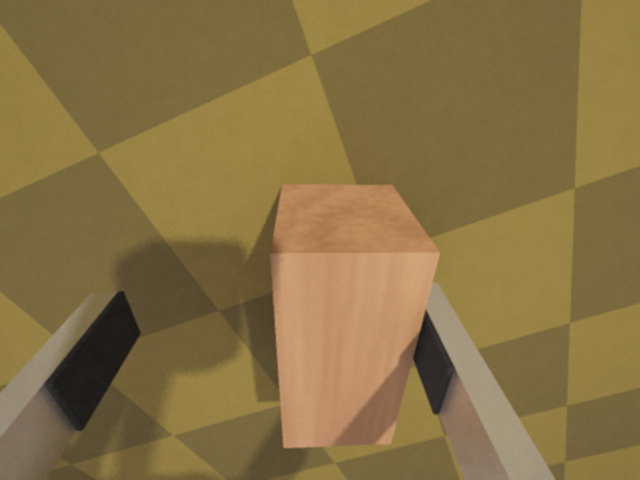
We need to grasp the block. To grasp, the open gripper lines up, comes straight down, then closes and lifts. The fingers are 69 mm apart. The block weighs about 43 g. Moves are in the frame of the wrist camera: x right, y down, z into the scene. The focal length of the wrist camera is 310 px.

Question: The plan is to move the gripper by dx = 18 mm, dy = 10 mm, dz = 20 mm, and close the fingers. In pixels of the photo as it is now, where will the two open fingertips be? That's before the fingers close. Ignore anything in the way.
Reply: (227, 328) and (441, 321)

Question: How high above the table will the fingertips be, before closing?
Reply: 10 mm

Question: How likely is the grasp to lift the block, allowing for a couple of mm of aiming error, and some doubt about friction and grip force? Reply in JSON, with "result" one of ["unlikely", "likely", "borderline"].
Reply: {"result": "likely"}
